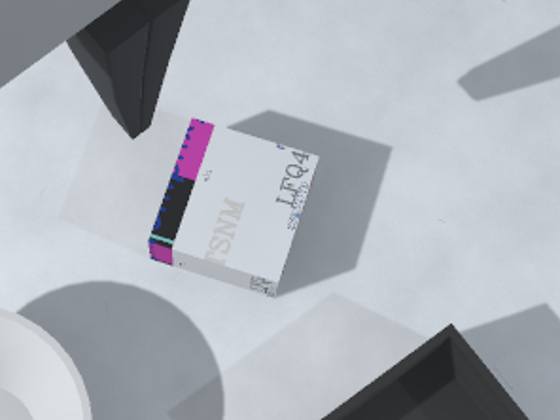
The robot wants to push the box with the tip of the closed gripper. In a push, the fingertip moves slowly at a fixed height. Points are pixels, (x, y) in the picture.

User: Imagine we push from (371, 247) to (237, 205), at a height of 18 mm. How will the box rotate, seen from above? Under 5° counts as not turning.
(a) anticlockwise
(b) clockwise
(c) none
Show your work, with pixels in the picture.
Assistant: In the picture, it goes mostly left.
The center of mass is at (233, 208).
The push's line passes through the center of mass.
Pushing left, through the center of mass, slides it with almost no turn.
Answer: c
